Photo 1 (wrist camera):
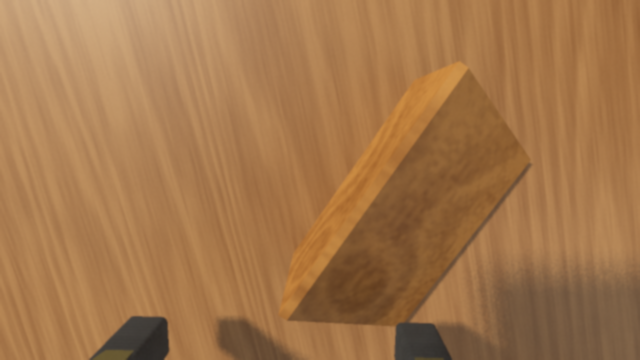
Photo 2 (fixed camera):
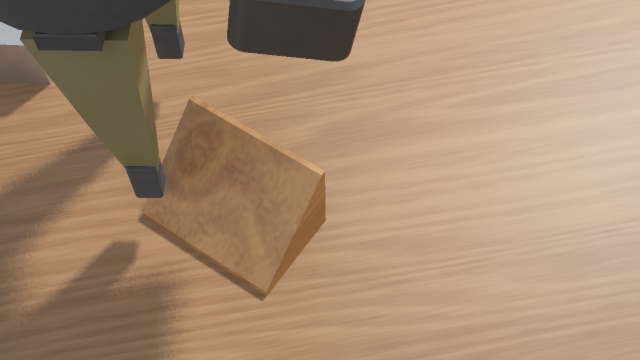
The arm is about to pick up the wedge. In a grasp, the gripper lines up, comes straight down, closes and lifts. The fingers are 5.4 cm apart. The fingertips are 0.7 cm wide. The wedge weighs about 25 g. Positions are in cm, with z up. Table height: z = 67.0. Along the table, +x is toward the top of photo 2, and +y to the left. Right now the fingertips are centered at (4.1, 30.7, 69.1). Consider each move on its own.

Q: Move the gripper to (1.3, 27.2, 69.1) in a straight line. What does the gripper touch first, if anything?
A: Nothing

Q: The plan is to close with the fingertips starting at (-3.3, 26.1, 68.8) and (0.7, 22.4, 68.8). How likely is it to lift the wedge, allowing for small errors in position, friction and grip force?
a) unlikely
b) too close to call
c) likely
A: a
